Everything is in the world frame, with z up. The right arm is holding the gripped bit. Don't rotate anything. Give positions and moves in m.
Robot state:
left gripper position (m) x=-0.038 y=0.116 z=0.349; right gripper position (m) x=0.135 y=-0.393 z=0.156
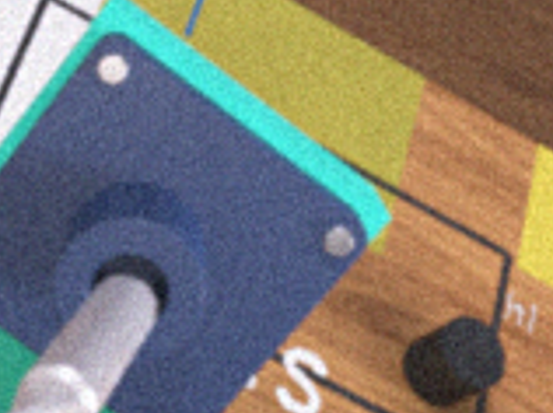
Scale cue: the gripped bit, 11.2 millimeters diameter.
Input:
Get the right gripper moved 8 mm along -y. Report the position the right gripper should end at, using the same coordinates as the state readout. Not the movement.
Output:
x=0.135 y=-0.401 z=0.156
